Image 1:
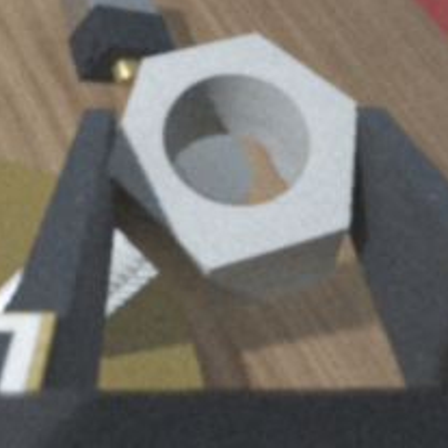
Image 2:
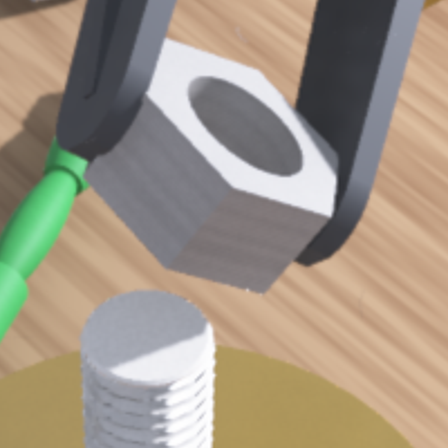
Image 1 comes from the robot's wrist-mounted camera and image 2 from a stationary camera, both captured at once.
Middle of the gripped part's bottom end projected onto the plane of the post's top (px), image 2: (180, 255)
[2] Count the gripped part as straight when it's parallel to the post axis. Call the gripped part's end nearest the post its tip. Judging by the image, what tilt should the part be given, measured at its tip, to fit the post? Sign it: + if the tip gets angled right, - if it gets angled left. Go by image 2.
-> 33.4°
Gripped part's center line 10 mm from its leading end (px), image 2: (218, 159)
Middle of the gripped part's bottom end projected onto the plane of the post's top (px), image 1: (191, 227)
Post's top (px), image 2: (147, 334)
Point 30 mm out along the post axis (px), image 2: (146, 184)
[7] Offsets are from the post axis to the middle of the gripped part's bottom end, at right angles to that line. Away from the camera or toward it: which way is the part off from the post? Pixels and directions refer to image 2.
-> away
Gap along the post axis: 10.4 mm
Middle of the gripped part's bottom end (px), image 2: (181, 206)
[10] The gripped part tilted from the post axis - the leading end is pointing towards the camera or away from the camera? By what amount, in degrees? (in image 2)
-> Towards, 9.2°
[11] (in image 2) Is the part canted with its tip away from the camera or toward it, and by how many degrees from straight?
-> Tip toward the camera, 9.2°
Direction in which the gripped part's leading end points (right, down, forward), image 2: [-0.56, 0.67, 0.48]
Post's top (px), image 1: (211, 153)
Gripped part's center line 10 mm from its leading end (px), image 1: (233, 160)
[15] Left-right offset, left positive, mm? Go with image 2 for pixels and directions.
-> -5.0 mm
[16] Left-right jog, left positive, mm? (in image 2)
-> 5.0 mm
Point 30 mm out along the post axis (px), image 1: (318, 55)
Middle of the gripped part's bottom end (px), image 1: (229, 194)
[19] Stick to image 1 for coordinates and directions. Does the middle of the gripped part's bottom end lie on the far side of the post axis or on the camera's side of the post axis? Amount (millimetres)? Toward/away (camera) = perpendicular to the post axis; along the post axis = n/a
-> Camera's side, 15.7 mm
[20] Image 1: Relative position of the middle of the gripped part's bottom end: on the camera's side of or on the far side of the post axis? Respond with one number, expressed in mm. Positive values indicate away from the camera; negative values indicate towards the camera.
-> -15.7
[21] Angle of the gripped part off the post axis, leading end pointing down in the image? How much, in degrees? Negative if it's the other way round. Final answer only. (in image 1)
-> 19.4
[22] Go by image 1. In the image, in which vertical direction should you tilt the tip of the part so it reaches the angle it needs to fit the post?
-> Up
